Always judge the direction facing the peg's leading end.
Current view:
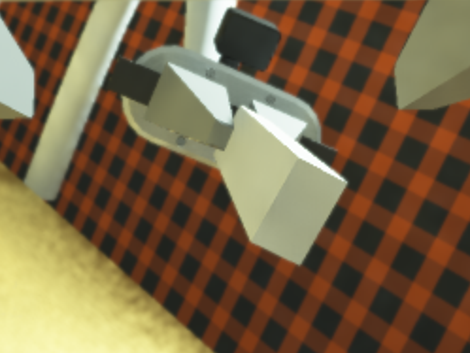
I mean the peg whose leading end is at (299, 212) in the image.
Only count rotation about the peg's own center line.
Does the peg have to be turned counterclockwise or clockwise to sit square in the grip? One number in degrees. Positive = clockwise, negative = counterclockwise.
-5
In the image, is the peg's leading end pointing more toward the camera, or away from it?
Toward
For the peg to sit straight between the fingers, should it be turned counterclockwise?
Yes
